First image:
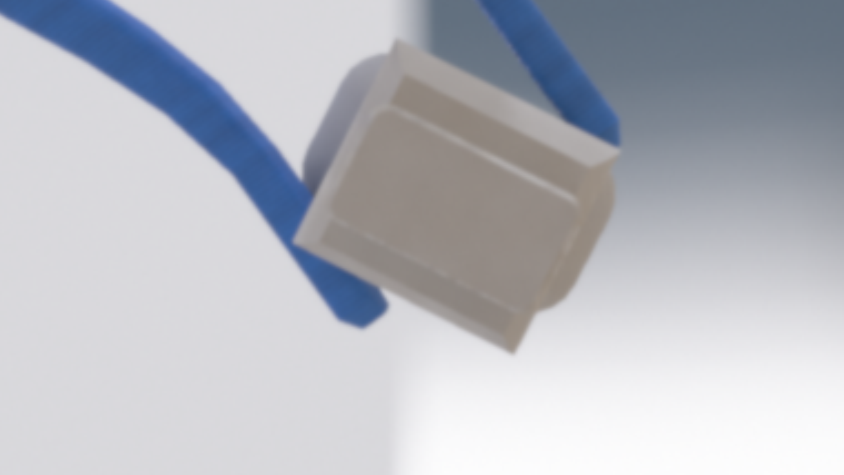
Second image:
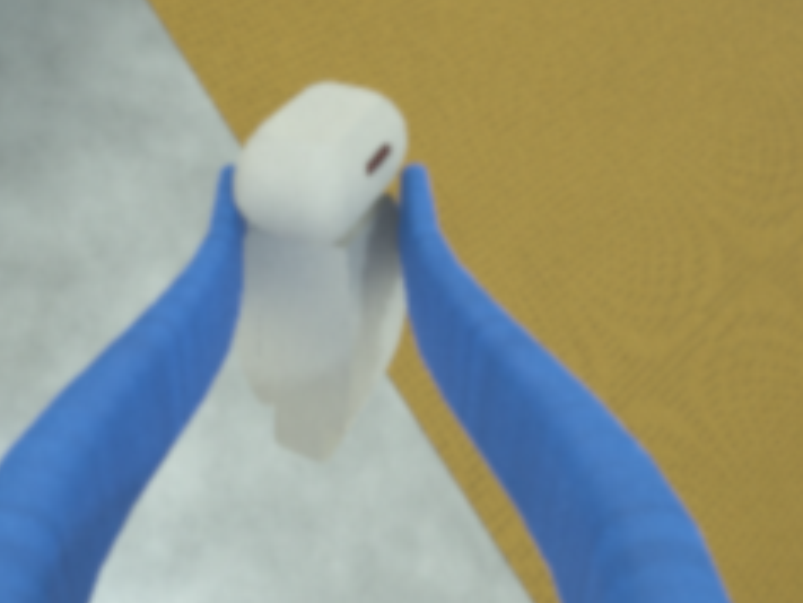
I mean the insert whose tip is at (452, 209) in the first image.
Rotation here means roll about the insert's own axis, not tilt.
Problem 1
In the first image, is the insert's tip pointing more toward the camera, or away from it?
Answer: toward

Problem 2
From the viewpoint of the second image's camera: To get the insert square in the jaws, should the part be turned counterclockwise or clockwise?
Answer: counterclockwise
